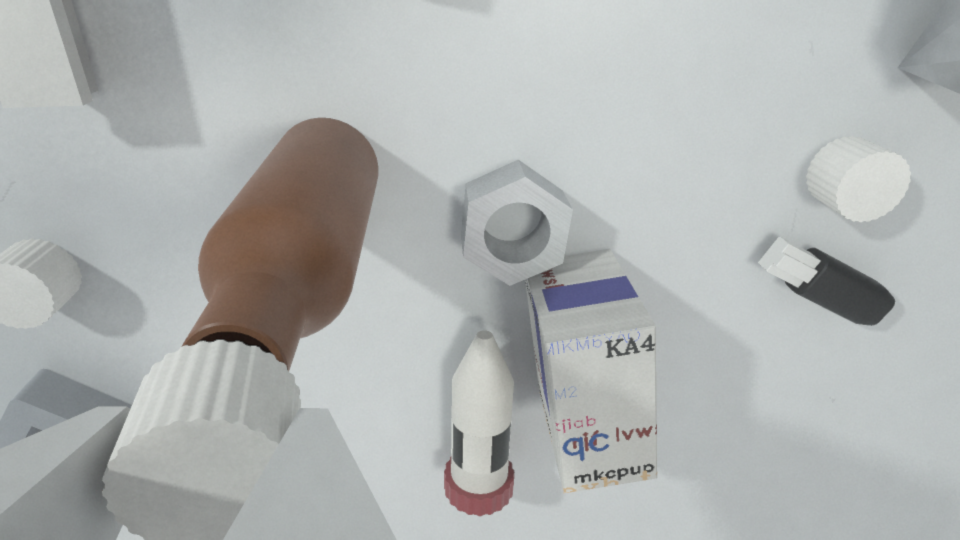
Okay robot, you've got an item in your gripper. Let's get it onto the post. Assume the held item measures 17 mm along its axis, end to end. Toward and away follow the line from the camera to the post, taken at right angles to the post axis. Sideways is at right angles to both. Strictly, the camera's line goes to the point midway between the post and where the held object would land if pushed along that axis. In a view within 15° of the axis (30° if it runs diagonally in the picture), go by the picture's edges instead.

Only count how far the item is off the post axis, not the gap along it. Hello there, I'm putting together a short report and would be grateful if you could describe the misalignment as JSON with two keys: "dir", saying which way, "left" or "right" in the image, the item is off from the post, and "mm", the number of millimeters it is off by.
{"dir": "right", "mm": 0.8}

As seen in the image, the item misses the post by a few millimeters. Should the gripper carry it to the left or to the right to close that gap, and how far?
To the left, 0.8 mm

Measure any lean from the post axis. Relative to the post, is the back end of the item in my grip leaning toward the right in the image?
Yes
